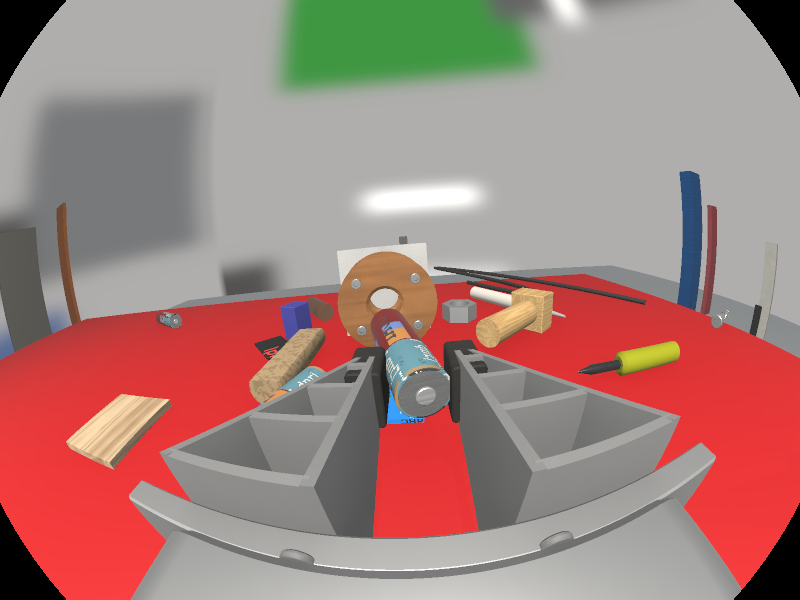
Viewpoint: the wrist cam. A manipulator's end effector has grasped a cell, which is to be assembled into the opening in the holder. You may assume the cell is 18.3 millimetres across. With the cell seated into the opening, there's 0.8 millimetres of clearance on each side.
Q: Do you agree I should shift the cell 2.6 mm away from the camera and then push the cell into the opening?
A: No. That move goes the wrong way. Swing the cell's tail end 7° left, pivoting on its tip. Move the cell 2.6 mm toward the camera. Then push it straight in.

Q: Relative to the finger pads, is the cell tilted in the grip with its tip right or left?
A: Left
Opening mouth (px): (385, 305)
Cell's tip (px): (388, 325)
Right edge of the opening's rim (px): (401, 303)
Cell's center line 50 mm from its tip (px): (412, 371)
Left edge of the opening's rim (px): (369, 307)
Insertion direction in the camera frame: [-0.08, -0.24, 0.97]
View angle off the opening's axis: 15°
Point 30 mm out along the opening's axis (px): (387, 320)
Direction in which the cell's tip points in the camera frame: [-0.21, -0.24, 0.95]

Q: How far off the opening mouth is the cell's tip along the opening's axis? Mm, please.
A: Can't tell exactly when looking along the axis: probably 27 to 45 mm. A side view would help.
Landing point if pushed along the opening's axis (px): (385, 309)
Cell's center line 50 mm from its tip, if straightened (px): (394, 372)
